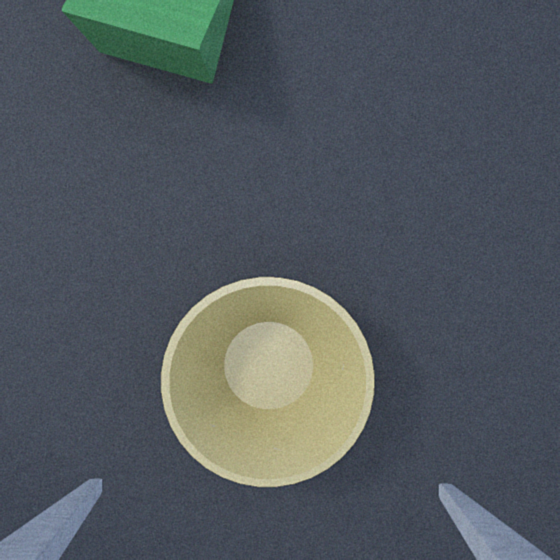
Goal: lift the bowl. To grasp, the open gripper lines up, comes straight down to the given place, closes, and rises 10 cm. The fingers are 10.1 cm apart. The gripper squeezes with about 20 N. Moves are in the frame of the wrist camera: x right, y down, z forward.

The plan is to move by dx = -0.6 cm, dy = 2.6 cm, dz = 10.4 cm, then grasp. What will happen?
A finger catches its edge, and pushes it aside.

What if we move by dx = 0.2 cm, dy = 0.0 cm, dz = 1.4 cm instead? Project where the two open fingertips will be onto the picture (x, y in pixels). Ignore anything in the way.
(123, 468) and (433, 472)

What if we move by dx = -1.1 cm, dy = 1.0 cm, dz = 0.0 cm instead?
(64, 519) and (401, 523)

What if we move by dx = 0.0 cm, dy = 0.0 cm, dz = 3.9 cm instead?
(138, 443) and (406, 447)
